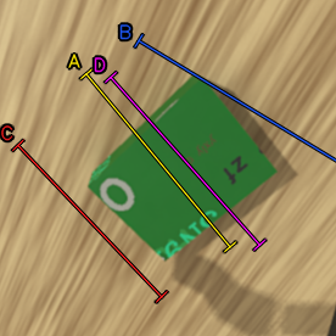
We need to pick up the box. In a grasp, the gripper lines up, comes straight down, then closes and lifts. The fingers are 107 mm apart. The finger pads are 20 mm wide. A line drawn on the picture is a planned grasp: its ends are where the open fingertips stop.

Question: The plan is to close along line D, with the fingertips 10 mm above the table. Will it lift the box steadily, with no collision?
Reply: Yes.
